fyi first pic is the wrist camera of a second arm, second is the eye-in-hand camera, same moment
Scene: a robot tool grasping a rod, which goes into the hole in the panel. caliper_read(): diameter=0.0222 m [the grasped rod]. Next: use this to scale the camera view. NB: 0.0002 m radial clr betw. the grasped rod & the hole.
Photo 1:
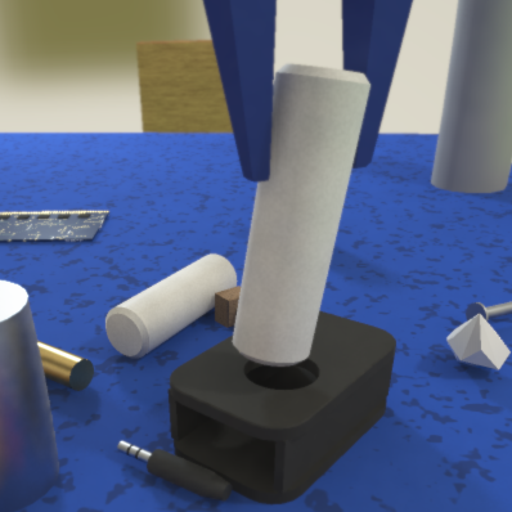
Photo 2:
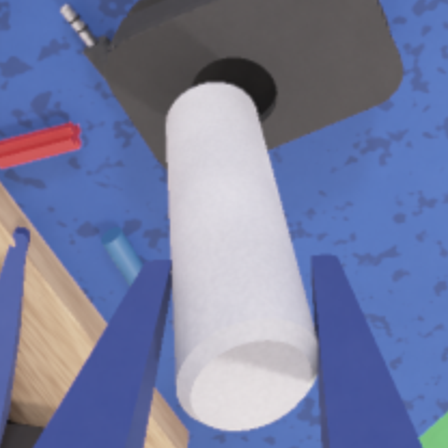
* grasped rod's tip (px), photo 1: (269, 352)
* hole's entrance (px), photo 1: (281, 370)
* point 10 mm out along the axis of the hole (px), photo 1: (282, 340)
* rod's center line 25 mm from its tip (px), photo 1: (286, 267)
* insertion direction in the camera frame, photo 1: [0.03, 0.85, 0.53]
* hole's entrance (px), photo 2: (234, 95)
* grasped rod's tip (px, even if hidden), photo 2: (211, 118)
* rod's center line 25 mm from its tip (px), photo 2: (221, 183)
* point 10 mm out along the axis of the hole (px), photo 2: (231, 117)
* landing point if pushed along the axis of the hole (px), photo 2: (214, 100)
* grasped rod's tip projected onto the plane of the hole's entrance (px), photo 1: (268, 376)
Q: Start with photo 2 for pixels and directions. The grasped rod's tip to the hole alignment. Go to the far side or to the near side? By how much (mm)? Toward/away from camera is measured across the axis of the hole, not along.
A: 2.1 mm to the near side
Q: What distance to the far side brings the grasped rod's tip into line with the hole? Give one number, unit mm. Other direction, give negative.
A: -2.1
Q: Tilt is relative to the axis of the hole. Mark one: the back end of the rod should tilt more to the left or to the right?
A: left
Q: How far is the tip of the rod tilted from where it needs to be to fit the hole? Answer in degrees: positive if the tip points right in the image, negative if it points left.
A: -10°
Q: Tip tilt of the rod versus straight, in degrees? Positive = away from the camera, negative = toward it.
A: +2°
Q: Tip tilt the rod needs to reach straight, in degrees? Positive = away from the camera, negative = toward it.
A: -2°
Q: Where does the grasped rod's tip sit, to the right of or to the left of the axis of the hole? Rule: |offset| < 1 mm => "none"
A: left
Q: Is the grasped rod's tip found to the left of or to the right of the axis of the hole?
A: left
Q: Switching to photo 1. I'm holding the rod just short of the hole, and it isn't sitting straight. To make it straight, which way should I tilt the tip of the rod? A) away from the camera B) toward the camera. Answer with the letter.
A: A
